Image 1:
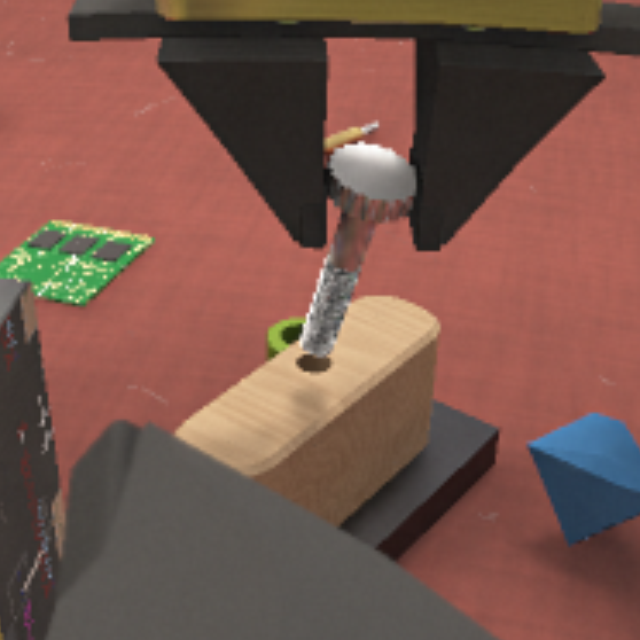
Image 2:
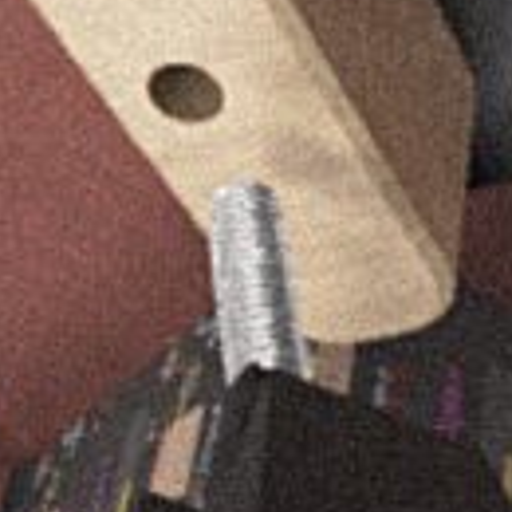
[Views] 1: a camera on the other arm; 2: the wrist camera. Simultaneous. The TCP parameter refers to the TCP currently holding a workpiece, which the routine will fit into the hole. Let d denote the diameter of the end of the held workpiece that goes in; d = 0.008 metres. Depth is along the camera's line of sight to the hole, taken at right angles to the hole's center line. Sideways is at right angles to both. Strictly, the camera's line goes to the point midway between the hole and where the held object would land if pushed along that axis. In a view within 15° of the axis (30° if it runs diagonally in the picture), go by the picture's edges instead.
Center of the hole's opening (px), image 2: [185, 93]
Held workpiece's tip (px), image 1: [316, 344]
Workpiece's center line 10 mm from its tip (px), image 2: [253, 276]
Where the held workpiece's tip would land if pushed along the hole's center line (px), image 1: [315, 385]

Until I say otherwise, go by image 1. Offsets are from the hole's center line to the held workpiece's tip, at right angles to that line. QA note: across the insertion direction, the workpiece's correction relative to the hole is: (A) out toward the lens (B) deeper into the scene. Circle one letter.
B

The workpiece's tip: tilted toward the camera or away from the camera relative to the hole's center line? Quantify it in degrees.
12 deg away

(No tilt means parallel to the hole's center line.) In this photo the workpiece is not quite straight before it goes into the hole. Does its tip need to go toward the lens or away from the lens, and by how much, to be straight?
Toward the lens, 12°

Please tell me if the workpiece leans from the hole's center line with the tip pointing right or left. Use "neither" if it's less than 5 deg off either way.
Left

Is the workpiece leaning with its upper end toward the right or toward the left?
Its upper end is leaning toward the right.
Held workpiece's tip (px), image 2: [244, 207]
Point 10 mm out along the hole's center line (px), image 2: [163, 159]
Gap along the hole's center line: 11.5 mm
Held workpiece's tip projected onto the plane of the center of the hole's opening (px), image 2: [264, 130]
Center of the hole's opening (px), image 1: [314, 362]
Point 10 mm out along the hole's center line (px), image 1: [315, 328]

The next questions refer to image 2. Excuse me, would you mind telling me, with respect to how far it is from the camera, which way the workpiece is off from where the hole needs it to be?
Too far from the camera

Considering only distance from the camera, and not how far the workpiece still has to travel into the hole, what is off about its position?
It is too far from the camera
